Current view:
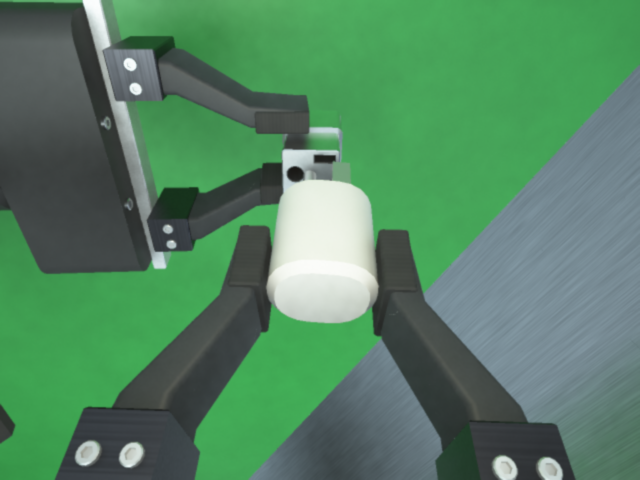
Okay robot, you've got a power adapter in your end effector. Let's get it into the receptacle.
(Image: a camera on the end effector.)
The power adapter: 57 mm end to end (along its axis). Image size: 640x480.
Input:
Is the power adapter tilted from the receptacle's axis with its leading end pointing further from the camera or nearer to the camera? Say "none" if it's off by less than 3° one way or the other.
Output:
nearer
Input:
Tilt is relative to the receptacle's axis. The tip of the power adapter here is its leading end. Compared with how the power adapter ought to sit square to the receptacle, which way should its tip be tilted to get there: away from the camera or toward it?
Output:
Away from the camera
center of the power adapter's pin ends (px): x=325, y=176
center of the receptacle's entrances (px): x=310, y=174
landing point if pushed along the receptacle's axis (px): x=325, y=174
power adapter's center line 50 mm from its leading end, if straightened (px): x=325, y=256
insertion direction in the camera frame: [0.02, -0.56, 0.83]
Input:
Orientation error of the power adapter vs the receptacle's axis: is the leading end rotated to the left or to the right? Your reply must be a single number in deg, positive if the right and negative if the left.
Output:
0
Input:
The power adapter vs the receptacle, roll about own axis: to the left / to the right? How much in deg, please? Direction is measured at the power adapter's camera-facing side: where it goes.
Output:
right, 4°
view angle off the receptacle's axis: 26°
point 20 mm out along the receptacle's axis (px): x=308, y=200
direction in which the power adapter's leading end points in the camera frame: [0.03, -0.71, 0.70]
